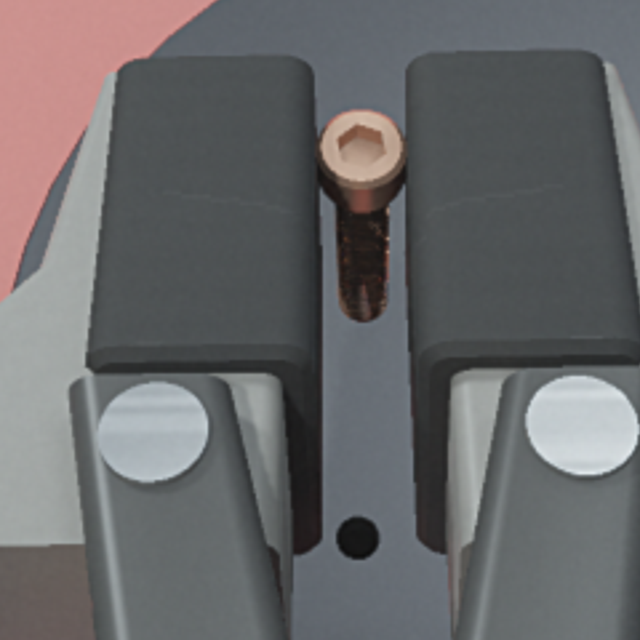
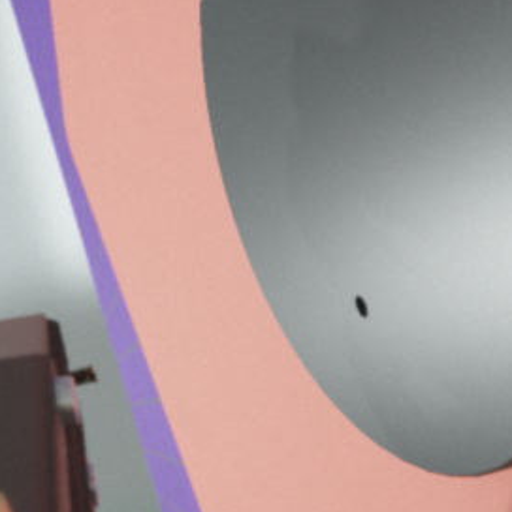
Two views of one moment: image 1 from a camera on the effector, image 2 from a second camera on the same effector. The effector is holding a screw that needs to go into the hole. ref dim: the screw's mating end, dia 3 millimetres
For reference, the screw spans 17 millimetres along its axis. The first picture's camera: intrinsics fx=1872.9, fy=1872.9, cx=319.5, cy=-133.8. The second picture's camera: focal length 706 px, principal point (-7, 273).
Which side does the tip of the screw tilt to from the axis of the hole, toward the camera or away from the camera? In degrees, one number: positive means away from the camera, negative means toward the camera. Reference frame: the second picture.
0
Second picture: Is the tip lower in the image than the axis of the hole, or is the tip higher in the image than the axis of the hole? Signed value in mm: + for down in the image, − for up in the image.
-0.6
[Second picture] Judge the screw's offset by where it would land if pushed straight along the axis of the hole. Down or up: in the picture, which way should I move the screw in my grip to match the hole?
down
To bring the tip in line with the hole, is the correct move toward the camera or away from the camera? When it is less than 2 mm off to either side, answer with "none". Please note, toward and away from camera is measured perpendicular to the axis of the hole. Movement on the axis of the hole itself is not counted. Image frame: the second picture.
none
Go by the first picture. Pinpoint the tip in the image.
(363, 300)
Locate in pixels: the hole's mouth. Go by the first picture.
(358, 538)
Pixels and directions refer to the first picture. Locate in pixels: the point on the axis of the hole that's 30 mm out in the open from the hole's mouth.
(351, 361)
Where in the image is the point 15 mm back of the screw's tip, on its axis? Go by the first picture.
(361, 168)
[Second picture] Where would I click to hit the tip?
(95, 373)
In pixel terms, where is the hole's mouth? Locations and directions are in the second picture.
(361, 306)
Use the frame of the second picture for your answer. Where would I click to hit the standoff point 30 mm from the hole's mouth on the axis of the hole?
(150, 363)
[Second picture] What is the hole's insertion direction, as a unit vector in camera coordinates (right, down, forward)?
[0.96, -0.26, -0.03]
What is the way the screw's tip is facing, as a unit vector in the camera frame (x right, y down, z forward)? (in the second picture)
[0.96, -0.26, -0.03]
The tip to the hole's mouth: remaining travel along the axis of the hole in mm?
37.9 mm
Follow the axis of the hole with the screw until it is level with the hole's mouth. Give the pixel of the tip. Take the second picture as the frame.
(361, 301)
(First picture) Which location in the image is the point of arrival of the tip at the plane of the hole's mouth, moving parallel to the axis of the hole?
(368, 535)
